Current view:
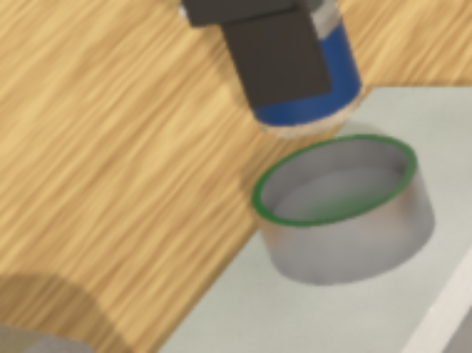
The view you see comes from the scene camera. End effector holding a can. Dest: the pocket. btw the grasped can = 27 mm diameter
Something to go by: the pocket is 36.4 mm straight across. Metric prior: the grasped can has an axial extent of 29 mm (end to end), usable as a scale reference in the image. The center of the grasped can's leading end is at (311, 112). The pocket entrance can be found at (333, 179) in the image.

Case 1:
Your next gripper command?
It's lined up and straight, so guide it straight in.
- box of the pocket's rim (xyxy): [261, 139, 407, 220]
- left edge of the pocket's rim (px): (261, 200)
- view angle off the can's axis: 63 deg
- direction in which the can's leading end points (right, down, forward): [0.36, 0.86, 0.35]
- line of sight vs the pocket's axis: 61 deg
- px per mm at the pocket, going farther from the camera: 2.0
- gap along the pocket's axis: 19 mm
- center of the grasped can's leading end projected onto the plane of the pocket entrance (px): (333, 179)
